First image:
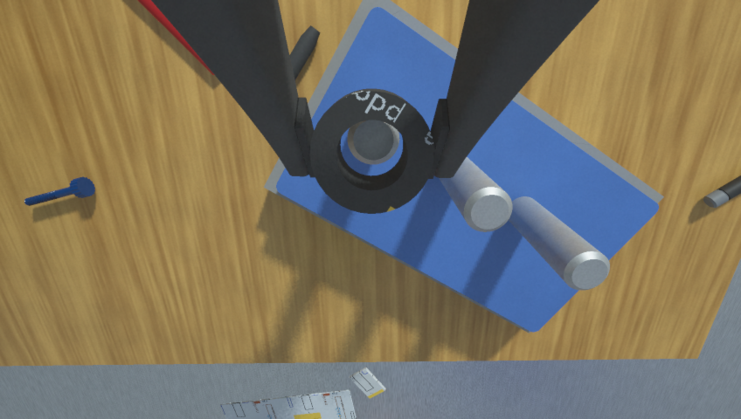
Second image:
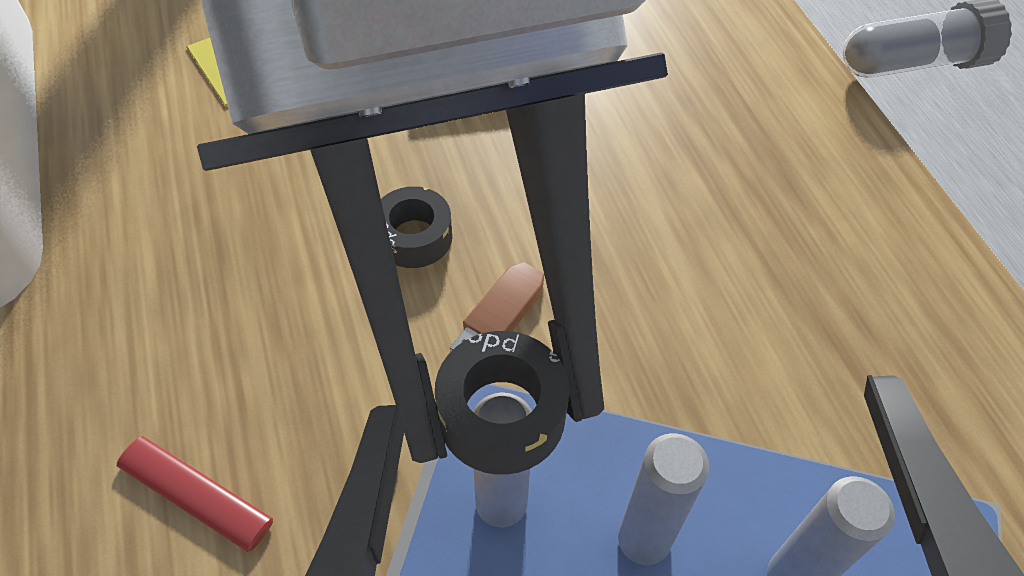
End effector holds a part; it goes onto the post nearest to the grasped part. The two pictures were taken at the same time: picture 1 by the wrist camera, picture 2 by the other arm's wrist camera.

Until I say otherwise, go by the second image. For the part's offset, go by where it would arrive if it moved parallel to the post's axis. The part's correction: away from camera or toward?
Away from the camera.
